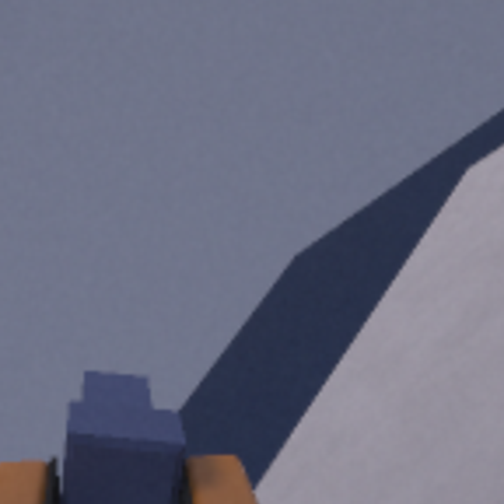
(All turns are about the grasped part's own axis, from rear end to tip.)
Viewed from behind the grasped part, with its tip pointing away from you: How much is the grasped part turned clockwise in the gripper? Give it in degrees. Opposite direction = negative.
8
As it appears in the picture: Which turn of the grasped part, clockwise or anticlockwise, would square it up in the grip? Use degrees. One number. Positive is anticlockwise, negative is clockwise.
8
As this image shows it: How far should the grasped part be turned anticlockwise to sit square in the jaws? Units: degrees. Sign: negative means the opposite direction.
8
